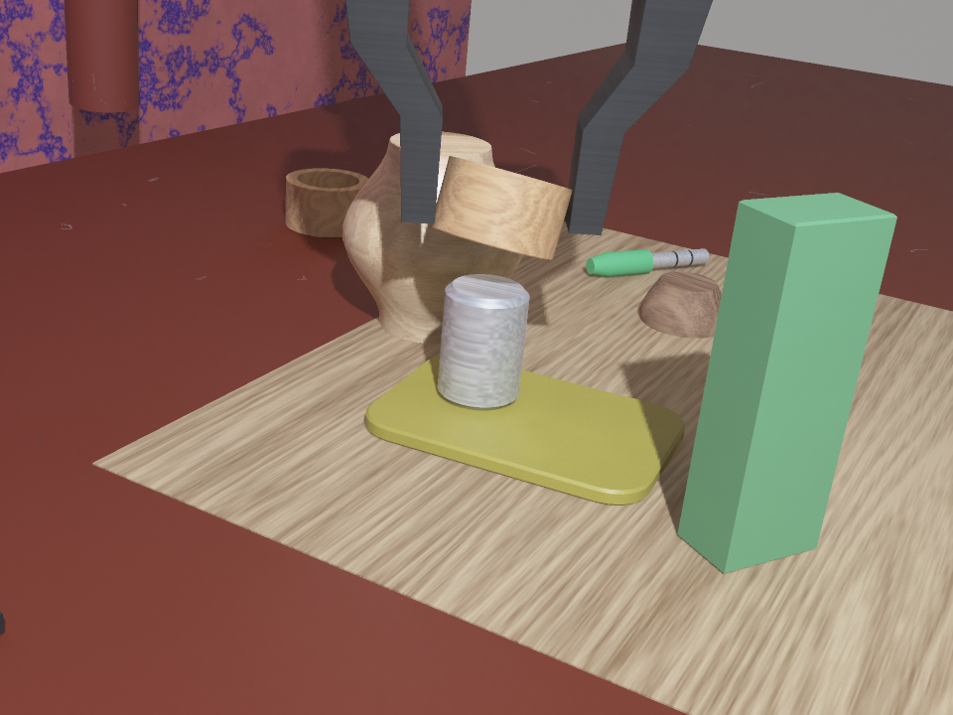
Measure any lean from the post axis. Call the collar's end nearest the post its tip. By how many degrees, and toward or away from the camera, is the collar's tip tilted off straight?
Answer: 15 degrees, toward the camera.

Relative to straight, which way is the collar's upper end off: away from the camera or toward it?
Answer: Its upper end is off away from the camera.

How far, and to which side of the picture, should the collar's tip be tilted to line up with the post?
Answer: 10° to the right

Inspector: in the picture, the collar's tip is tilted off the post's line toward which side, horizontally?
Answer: Left
